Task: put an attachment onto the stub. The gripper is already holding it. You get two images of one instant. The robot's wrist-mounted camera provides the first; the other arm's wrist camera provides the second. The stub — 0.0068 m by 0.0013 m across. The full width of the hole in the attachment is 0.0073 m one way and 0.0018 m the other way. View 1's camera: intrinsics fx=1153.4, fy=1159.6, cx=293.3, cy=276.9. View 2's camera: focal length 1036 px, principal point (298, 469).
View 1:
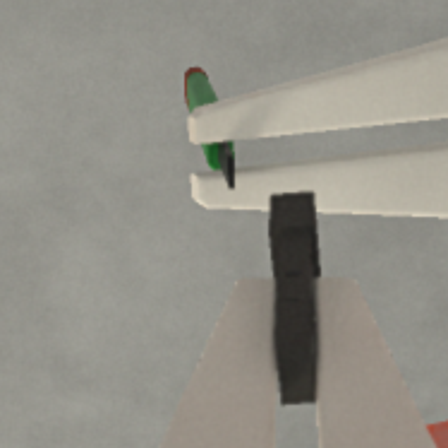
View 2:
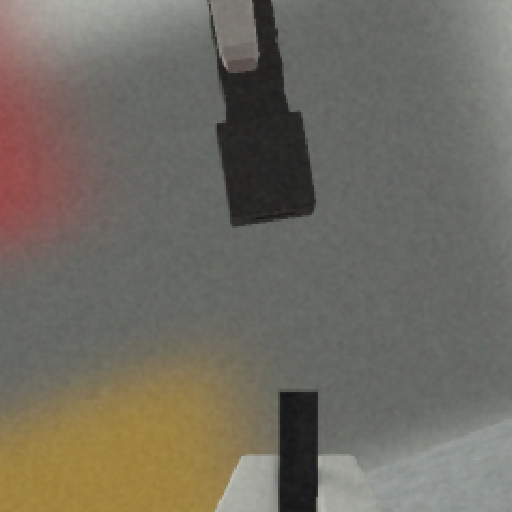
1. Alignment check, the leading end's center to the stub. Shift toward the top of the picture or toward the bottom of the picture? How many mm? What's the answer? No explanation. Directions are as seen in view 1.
3.8 mm up
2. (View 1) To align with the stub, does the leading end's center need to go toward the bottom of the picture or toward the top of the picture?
up
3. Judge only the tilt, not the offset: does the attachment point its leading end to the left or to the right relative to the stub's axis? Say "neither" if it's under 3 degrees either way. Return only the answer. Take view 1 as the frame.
right
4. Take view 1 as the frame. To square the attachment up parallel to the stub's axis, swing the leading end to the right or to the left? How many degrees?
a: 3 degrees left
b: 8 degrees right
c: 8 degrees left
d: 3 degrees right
c
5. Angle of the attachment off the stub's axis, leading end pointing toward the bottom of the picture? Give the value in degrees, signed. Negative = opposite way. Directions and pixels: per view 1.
-9
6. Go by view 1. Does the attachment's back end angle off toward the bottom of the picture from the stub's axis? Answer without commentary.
yes
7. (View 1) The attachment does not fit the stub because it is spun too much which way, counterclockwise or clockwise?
counterclockwise
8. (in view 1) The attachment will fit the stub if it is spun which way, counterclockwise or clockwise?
clockwise
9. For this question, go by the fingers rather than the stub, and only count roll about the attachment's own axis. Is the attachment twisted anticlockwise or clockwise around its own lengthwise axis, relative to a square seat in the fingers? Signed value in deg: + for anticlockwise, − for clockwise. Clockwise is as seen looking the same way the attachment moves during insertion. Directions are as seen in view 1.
5
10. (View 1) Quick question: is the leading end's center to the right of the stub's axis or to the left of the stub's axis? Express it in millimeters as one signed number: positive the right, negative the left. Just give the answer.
8.6
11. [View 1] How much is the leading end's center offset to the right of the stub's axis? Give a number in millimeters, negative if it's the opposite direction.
8.6
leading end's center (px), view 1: (295, 226)
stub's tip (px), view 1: (231, 172)
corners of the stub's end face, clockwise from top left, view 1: (227, 155), (234, 155), (235, 188), (228, 189)
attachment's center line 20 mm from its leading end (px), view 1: (295, 278)
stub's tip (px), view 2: (298, 391)
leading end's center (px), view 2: (273, 216)
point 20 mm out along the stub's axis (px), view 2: (298, 271)
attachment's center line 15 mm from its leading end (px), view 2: (257, 120)
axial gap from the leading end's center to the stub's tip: 28.4 mm
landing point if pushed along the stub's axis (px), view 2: (274, 397)
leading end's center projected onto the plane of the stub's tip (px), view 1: (274, 189)
